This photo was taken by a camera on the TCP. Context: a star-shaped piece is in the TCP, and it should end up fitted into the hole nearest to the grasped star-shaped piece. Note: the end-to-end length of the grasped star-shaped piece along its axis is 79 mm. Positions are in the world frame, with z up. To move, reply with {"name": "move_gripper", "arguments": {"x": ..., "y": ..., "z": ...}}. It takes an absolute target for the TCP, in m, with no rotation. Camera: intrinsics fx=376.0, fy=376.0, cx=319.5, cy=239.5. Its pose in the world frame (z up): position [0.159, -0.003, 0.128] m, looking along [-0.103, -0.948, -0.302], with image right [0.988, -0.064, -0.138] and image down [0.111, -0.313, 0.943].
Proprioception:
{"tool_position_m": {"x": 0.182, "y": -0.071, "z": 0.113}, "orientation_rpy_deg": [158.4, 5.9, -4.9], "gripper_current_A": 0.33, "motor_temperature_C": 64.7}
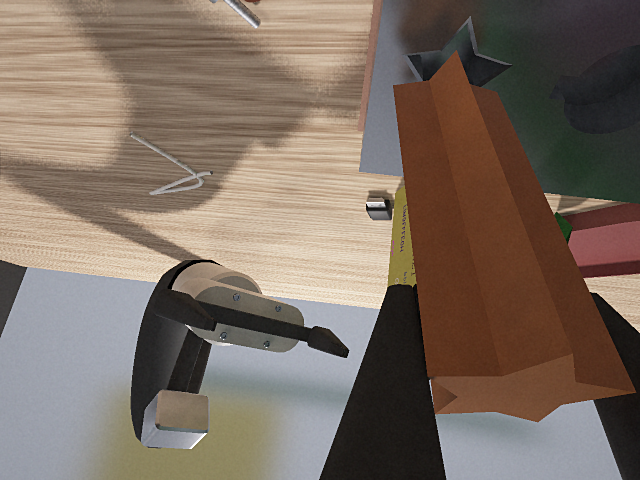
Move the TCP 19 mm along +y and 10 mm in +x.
{"name": "move_gripper", "arguments": {"x": 0.192, "y": -0.052, "z": 0.113}}
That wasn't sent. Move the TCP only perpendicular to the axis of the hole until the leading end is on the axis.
{"name": "move_gripper", "arguments": {"x": 0.186, "y": -0.071, "z": 0.113}}
